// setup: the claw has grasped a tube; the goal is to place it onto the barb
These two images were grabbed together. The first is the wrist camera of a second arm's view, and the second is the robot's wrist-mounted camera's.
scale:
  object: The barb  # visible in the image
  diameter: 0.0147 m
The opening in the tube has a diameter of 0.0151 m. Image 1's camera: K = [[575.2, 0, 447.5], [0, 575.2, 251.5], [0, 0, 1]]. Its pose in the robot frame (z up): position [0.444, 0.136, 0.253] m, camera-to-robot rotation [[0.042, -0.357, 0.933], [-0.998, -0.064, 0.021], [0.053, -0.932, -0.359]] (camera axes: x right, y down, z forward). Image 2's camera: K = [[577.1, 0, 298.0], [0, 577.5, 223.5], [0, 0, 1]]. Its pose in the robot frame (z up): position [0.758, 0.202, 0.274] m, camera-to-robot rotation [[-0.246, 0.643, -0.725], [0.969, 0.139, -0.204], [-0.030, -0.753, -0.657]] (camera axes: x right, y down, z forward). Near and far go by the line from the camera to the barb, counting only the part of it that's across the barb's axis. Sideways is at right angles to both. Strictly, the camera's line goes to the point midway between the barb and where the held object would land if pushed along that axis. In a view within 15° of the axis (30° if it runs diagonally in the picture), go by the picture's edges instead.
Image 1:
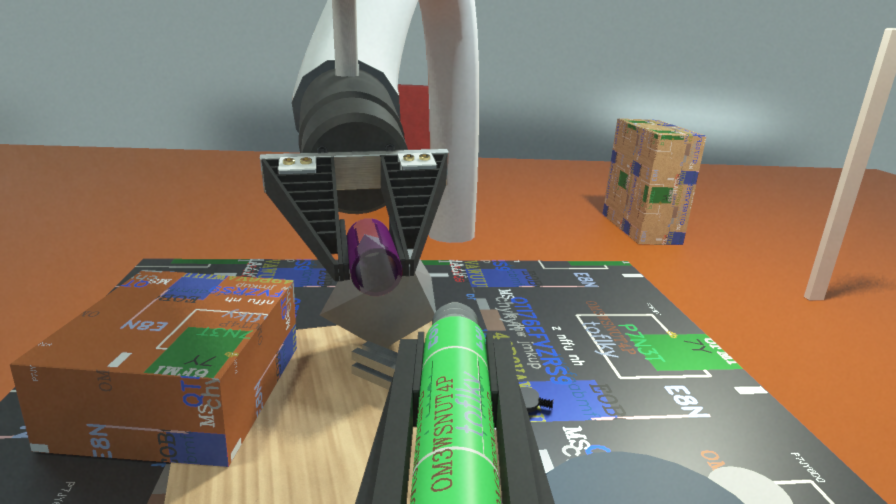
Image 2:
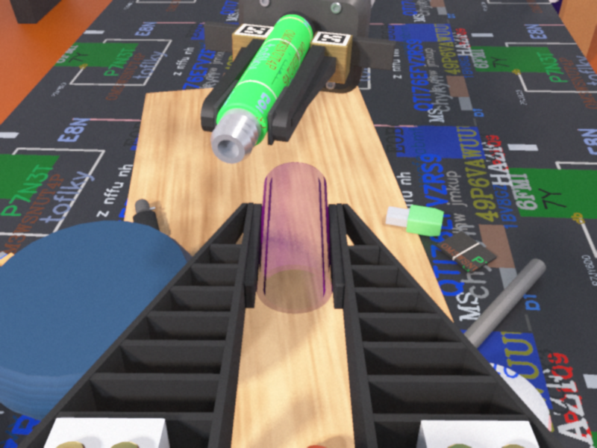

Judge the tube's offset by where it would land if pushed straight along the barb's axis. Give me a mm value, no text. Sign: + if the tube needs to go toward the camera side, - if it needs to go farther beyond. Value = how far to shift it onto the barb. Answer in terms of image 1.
-1.6
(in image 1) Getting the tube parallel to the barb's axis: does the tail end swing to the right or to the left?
right
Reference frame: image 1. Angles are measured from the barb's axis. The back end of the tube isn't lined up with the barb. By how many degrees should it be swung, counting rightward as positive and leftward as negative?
+12°
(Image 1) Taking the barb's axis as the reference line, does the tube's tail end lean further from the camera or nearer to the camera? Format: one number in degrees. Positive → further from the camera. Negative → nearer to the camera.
+5
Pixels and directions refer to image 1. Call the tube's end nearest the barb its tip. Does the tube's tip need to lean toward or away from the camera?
It needs to lean away from the camera.
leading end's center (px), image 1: (376, 272)
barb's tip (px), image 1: (455, 318)
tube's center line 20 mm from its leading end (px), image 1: (372, 254)
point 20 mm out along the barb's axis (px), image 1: (455, 291)
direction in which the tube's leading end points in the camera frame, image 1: [0.20, 0.32, -0.92]
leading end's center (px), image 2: (295, 186)
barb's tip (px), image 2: (228, 149)
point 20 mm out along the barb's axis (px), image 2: (208, 184)
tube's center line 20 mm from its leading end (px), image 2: (294, 235)
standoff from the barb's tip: 22.3 mm
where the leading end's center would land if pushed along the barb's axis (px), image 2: (310, 145)
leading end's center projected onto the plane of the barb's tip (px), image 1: (368, 301)
